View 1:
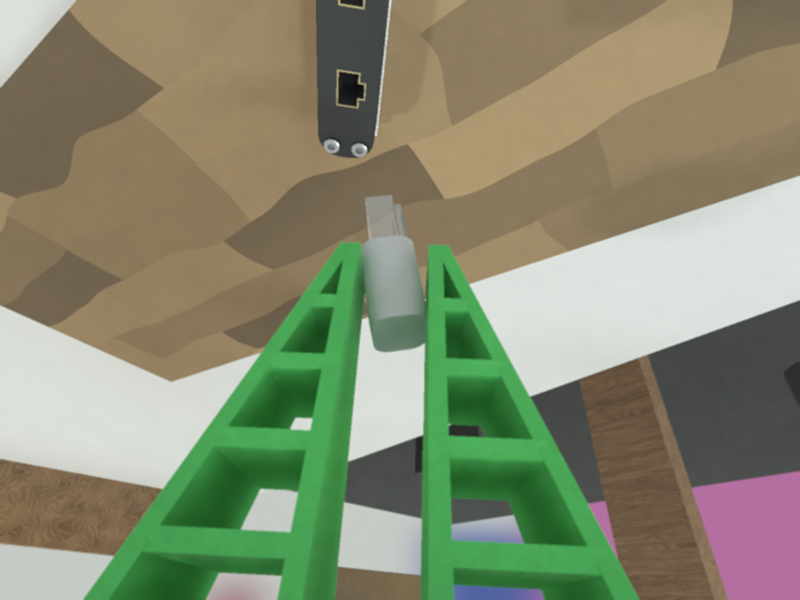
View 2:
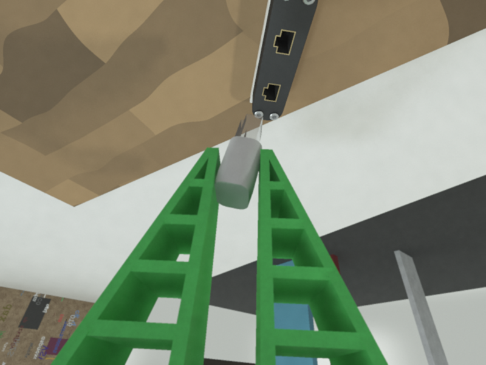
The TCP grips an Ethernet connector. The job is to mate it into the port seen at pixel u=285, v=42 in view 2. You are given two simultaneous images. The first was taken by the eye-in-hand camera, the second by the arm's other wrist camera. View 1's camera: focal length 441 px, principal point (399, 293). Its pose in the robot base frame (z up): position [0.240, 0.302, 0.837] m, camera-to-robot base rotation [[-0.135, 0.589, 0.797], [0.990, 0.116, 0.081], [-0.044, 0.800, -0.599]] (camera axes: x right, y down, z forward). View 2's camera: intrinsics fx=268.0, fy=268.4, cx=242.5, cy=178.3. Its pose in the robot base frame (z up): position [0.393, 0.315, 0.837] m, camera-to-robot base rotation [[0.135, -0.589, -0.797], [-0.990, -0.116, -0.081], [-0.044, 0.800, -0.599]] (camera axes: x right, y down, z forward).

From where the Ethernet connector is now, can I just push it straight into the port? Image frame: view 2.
No. Tilt the Ethernet connector's tail end 10.7° to the right and 2.9° away from the viewer, pivoting on its tip. Turn it 7.9° clockwise, as seen from its tail end. Move the Ethernet connector 15.9 mm to the right and 0.8 mm toward the viewer. Then slide it straight in.
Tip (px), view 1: (379, 212)
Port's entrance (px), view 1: (348, 89)
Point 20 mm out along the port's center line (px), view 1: (340, 122)
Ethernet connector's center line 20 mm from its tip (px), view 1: (389, 274)
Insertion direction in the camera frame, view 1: [0.04, -0.80, 0.60]
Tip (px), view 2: (254, 125)
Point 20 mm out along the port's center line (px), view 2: (287, 62)
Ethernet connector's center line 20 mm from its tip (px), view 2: (242, 161)
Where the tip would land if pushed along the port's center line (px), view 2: (256, 46)
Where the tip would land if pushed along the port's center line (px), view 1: (393, 83)
